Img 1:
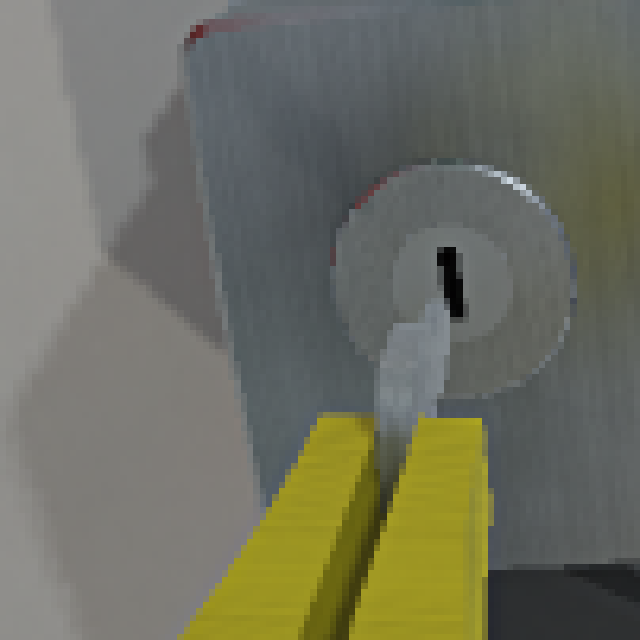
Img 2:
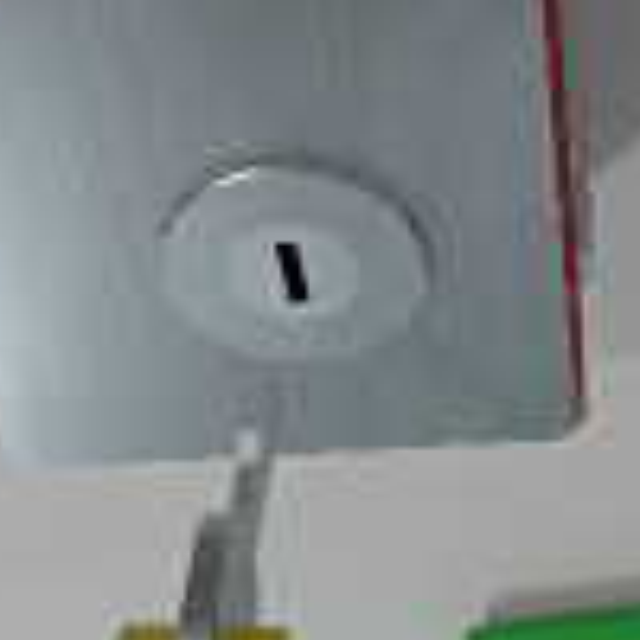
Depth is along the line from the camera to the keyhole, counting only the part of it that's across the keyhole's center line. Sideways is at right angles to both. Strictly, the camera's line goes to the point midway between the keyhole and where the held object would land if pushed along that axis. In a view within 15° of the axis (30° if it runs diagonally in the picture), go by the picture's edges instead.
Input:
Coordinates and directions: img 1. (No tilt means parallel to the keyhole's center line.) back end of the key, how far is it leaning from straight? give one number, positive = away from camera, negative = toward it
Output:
-2°
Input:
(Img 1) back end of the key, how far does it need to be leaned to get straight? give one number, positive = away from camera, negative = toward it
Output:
+2°
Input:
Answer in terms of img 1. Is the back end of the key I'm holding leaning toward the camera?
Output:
Yes.
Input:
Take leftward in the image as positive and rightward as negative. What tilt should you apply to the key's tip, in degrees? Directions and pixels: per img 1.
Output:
-3°
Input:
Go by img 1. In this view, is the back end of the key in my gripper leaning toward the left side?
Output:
No
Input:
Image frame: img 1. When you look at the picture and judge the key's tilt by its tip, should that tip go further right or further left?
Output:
The tip should go further right.
